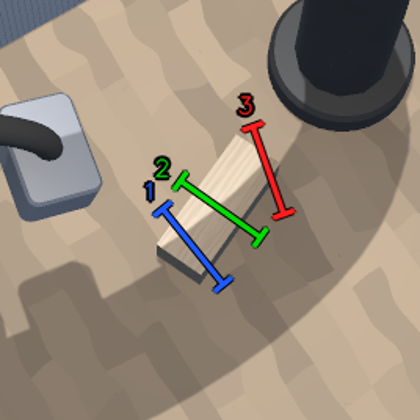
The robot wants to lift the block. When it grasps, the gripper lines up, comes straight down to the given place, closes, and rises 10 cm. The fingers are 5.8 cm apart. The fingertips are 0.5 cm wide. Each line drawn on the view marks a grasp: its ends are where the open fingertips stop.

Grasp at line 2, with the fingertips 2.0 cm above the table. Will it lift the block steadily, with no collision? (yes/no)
yes
